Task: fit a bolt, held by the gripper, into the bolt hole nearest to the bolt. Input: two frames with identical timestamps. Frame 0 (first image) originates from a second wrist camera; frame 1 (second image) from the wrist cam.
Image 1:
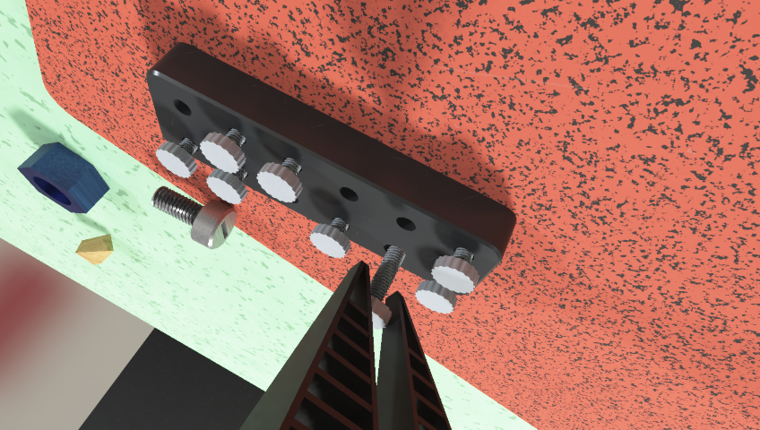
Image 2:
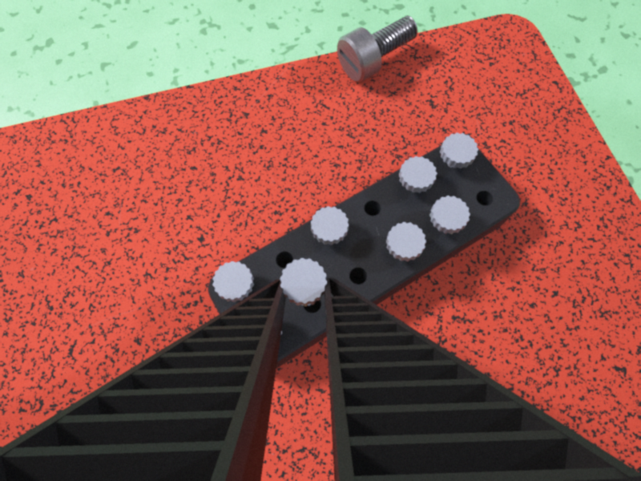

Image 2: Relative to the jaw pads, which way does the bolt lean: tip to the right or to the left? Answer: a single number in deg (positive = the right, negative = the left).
0.0
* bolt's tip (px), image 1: (397, 251)
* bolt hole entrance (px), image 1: (405, 224)
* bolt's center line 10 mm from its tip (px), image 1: (384, 277)
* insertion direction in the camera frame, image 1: [0.43, -0.75, 0.50]
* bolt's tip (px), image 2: (306, 298)
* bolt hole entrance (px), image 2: (312, 304)
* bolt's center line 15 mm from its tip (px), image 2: (304, 287)
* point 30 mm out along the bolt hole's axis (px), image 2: (310, 283)
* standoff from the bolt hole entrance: 9.7 mm
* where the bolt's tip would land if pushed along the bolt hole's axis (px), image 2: (307, 304)
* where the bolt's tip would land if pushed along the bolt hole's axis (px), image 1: (409, 227)
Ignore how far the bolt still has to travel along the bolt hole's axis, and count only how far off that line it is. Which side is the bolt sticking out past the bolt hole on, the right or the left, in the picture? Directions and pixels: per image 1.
right
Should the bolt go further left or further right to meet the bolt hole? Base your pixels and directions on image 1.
left
